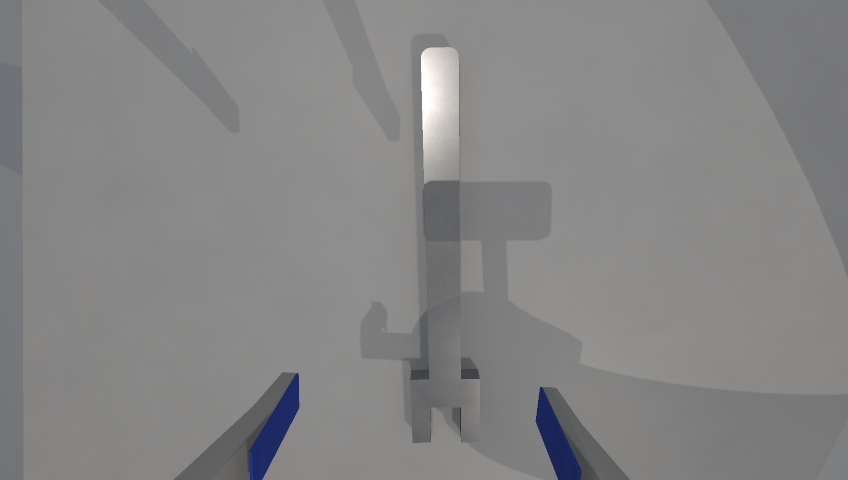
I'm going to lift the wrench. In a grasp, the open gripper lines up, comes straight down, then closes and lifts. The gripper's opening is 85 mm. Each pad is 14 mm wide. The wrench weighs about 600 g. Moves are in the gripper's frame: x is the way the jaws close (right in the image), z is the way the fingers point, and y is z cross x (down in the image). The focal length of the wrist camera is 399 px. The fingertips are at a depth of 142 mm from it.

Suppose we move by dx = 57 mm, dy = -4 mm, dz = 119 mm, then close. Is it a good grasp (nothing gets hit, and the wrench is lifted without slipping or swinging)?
No.

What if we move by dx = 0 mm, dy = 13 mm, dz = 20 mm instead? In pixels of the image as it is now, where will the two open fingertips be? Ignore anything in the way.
(315, 389) and (521, 400)

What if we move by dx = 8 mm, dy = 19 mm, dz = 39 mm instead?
(344, 378) and (528, 389)
